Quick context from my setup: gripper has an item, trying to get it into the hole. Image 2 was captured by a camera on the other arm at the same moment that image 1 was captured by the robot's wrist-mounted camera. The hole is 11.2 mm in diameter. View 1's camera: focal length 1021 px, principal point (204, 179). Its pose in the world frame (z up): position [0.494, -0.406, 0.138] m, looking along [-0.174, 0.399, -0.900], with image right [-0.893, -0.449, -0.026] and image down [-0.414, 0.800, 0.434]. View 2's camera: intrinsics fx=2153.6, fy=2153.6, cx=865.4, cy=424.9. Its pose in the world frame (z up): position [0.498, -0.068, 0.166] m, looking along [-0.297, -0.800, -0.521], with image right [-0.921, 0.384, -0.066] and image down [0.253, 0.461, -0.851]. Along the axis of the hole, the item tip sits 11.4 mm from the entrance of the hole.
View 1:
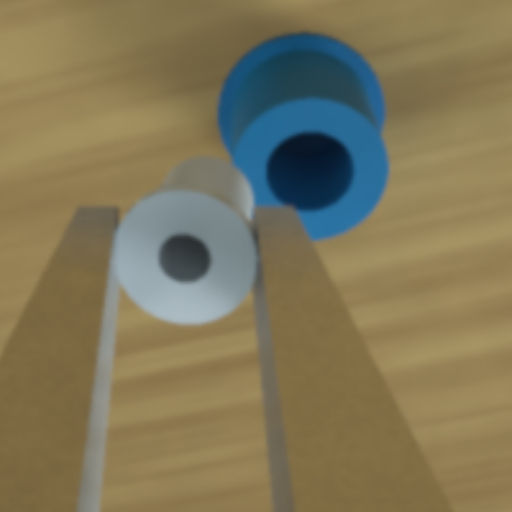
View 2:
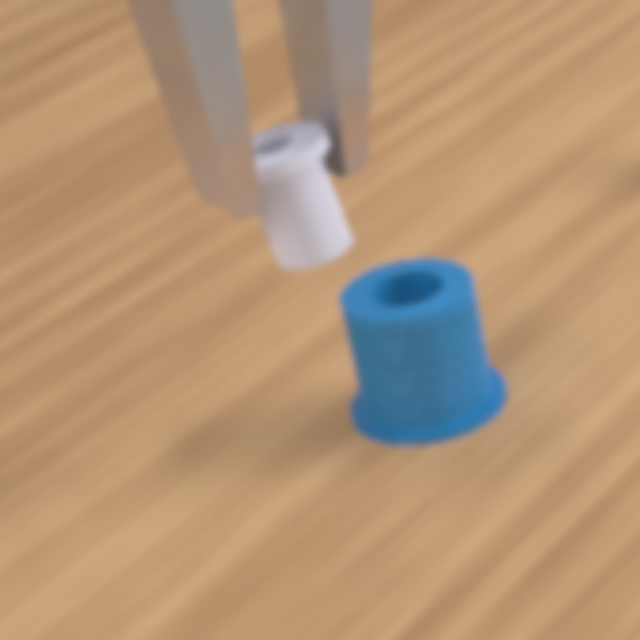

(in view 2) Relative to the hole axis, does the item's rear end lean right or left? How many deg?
9° left
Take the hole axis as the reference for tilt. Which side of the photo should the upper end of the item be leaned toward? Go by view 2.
The right.
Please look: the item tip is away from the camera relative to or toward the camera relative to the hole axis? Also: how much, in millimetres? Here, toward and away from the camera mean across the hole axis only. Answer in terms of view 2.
5.6 mm toward
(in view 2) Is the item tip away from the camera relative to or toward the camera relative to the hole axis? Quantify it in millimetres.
5.6 mm toward
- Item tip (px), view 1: (206, 200)
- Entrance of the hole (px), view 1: (309, 172)
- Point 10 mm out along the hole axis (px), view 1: (315, 208)
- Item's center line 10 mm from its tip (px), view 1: (194, 233)
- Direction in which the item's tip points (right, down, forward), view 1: [0.13, -0.33, 0.93]
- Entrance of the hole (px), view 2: (406, 288)
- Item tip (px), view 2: (315, 250)
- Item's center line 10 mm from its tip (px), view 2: (290, 188)
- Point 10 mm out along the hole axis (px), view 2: (394, 228)
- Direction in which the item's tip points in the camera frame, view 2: [0.22, 0.83, 0.52]
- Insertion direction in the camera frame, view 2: [0.07, 0.85, 0.52]
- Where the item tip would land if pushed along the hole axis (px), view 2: (331, 320)
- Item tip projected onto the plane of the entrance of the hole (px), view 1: (208, 159)
